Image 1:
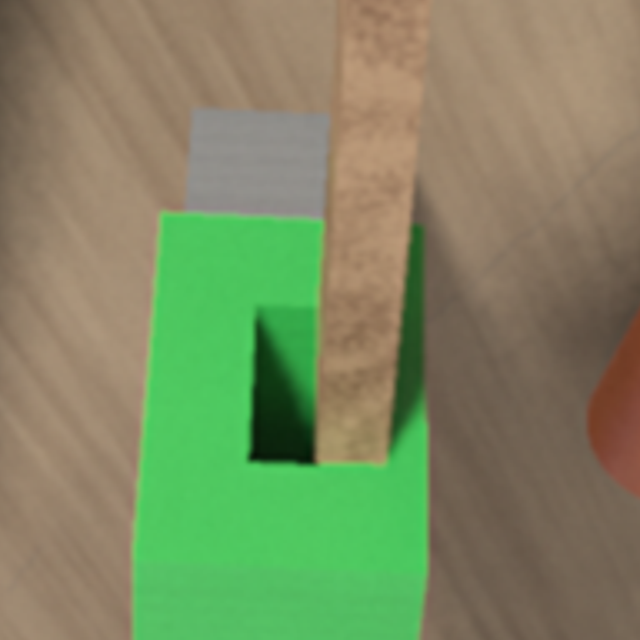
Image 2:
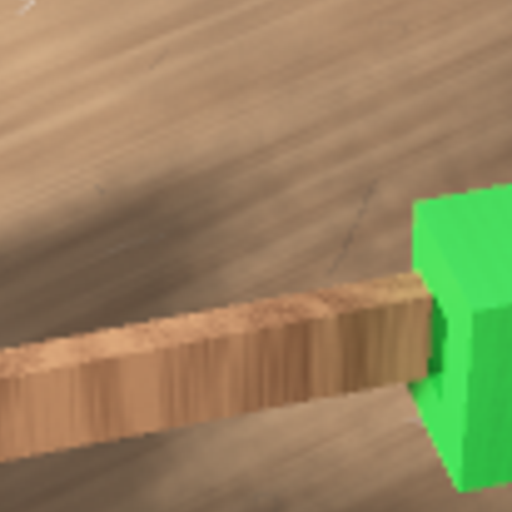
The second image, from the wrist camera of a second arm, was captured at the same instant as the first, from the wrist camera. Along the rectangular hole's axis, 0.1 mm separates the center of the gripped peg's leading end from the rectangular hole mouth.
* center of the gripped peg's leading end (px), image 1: [350, 383]
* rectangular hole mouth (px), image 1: [286, 383]
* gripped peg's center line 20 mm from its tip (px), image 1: [365, 197]
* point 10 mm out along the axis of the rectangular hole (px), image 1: [291, 293]
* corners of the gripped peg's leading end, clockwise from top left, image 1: [317, 306], [383, 308], [385, 464], [316, 462]
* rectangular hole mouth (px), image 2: [437, 348]
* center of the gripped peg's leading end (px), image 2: [423, 324]
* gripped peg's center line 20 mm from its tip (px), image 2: [232, 361]
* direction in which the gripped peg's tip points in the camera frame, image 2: [0.97, -0.20, 0.14]
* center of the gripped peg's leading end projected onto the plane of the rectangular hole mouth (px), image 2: [424, 324]
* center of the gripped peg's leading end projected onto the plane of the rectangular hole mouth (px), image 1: [350, 385]
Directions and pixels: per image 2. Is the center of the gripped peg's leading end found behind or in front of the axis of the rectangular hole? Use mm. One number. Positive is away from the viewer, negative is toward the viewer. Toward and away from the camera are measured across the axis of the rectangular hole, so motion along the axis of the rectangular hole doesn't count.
3.0
